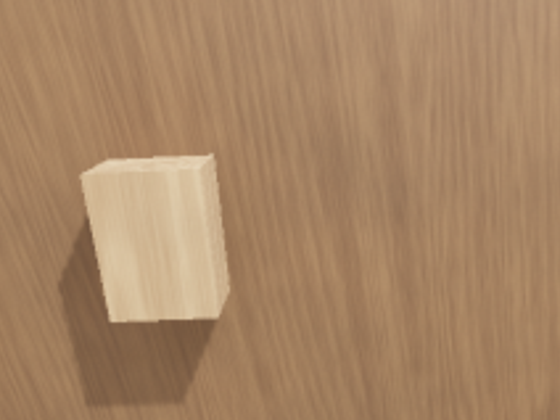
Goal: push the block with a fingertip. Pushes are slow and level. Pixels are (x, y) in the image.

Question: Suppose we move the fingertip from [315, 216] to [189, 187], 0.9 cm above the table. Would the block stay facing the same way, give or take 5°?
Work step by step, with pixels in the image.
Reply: In the image, it goes mostly left.
The center of mass is at [162, 238]. Projected to the push's height, it's at [165, 235].
The push's line passes above the center of mass.
Pushing left, above the center of mass, turns it counterclockwise.
Answer: No.
